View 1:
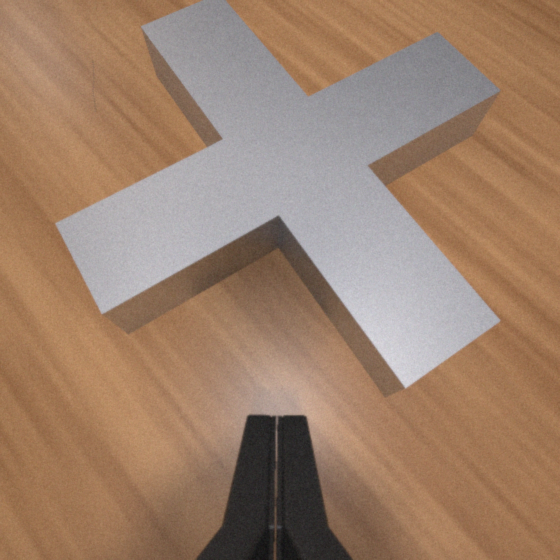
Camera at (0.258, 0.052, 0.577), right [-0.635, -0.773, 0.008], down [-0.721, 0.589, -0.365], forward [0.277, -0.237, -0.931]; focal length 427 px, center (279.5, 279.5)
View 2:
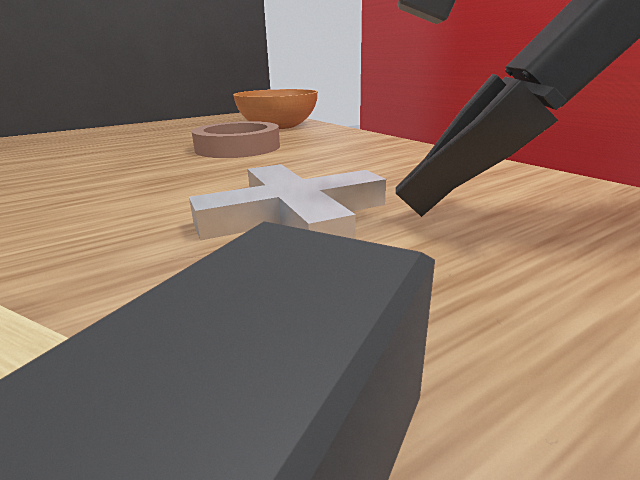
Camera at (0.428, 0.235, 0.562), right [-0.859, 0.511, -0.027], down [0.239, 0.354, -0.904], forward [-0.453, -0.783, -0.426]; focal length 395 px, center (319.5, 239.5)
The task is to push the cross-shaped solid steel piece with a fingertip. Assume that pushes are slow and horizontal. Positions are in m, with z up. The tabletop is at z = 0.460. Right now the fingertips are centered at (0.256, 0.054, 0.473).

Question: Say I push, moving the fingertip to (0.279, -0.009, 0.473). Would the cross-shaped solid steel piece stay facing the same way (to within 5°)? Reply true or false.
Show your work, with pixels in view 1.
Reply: The push goes from (276, 458) to (397, 230).
In view 1, it goes mostly up.
The center of mass is at (293, 173). Projected to the push's height, it's at (293, 166).
The push's line passes right of the center of mass.
Pushing up, right of the center of mass, turns it counterclockwise.
Answer: false
